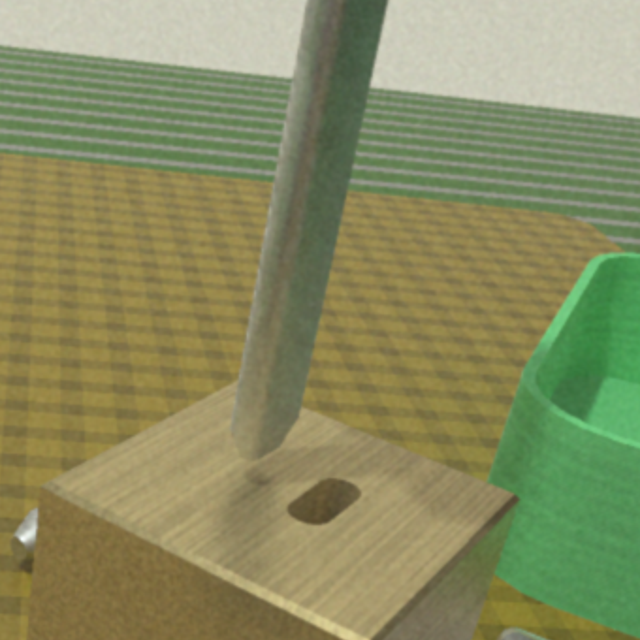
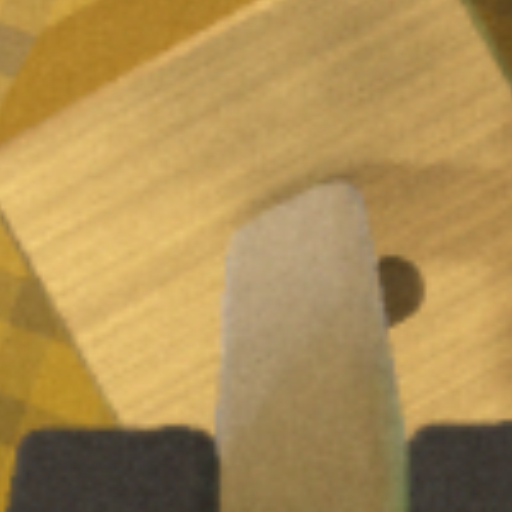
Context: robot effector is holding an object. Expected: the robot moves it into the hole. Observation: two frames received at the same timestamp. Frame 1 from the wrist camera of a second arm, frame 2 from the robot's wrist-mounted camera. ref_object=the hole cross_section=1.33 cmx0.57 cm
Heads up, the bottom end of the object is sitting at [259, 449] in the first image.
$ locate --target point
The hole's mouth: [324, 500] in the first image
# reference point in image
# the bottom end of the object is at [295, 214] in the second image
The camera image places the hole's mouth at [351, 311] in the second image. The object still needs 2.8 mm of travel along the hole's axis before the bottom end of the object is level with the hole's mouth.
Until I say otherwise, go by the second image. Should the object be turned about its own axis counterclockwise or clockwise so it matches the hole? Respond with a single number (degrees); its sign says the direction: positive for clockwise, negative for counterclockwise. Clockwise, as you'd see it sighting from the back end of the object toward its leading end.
-3

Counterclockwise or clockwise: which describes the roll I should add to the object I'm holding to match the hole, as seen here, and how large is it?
Counterclockwise, 3°.

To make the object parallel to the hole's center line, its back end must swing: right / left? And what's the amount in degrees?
0°

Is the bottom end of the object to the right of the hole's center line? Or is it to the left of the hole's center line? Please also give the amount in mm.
4 mm left

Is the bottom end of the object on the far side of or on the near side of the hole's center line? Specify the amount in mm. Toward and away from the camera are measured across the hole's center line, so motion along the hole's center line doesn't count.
9 mm to the near side

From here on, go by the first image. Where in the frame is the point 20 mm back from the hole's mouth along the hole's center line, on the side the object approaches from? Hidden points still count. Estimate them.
[361, 350]

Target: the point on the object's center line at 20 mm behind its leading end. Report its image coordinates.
[289, 299]

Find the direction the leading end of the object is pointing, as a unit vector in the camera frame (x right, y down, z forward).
[-0.12, 0.83, 0.54]

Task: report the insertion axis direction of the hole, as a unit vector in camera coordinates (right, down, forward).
[-0.13, 0.84, 0.53]

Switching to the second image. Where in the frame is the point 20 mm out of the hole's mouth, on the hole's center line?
[366, 408]

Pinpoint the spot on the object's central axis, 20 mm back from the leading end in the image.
[300, 300]

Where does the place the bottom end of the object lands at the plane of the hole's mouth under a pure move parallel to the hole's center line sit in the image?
[295, 204]

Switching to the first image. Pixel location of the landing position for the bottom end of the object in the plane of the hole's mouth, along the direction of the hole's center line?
[255, 468]

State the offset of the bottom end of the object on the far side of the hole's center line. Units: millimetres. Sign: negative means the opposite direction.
+4

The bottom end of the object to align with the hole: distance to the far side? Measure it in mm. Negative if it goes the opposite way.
-4

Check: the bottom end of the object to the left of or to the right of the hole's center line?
Left

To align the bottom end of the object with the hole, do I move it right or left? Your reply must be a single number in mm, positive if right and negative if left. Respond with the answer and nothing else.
+9
